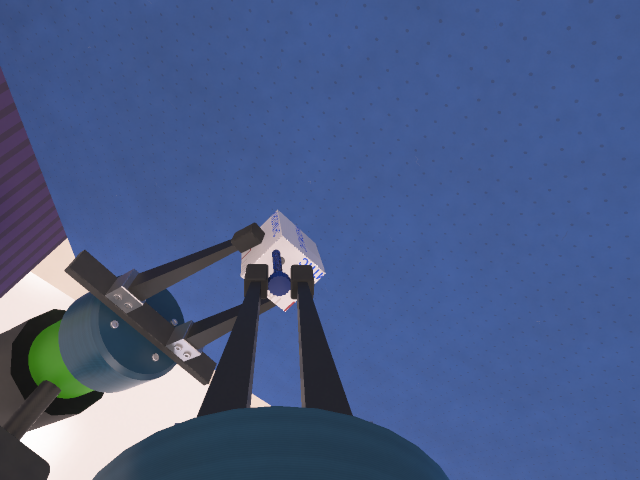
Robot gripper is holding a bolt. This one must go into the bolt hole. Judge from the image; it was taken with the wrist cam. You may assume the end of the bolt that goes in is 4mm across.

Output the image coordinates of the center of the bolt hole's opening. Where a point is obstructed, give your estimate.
(280, 261)
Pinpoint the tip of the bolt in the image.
(276, 253)
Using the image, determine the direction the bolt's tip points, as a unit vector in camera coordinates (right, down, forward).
[-0.13, -0.41, 0.90]
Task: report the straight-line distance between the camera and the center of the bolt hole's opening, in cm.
22.0 cm
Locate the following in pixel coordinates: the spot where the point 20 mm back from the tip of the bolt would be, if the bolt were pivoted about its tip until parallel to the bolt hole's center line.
(278, 271)
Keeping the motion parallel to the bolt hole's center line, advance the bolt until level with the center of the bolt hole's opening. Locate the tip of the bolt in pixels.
(275, 248)
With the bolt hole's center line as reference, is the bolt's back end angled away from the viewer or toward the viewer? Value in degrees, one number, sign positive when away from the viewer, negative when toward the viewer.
2.5
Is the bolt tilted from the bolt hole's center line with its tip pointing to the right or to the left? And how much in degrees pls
0.7° right
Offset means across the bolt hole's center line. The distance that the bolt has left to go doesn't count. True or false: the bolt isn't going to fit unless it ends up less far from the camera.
False
